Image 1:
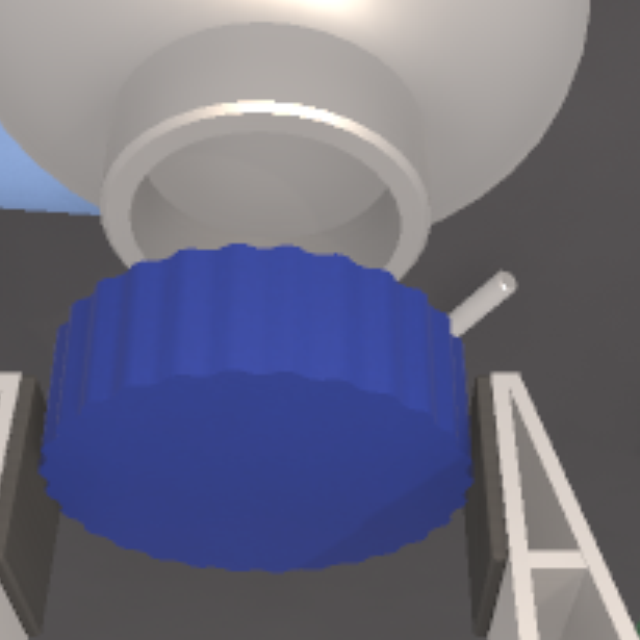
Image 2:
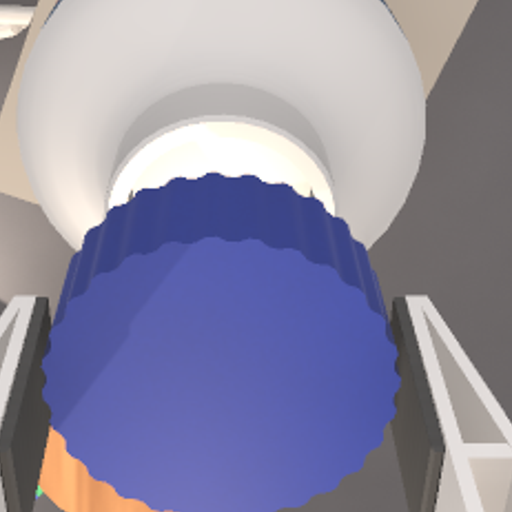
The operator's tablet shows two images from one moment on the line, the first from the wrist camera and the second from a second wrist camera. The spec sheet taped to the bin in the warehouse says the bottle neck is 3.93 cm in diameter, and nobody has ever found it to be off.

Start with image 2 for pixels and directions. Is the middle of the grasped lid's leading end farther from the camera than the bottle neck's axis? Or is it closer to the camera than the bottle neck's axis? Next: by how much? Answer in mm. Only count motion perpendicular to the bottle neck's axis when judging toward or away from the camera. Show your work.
Image 2: leading end at (221, 310), bottle neck at (221, 223)
Image 1: leading end at (261, 374), bottle neck at (266, 230)
Let g be the gap along the axis, d the offset away from image 2's camera, and s the offset to the right in image 2
s ≈ -0.1 mm
In image 2 it looks 11.9 mm out along the axis: 0.57 g + 0.82 d = 11.9
In image 1 it looks 15.7 mm out along the axis: 0.77 g - 0.64 d + 0.05 s = 15.7
Solving: g = 20.6 mm, d = 0.2 mm
So: farther, 0.2 mm
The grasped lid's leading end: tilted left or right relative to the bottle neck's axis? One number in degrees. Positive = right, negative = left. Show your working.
Leading end at (221, 310)
10 mm back along its center line: (220, 364)
If it were straight, that would be at (221, 363)
The difference has a component of 0.3 px left
At about 7.69 px/mm, that's 0.3 / 7.69 = 0.0 mm
Its tail end leans asin(0.0 / 10) = 0° that way
So: 0
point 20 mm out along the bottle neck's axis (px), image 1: (261, 371)
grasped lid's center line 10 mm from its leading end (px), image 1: (259, 453)
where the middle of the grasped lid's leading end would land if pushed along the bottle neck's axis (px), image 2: (221, 224)
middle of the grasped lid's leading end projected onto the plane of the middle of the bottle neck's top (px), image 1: (266, 228)
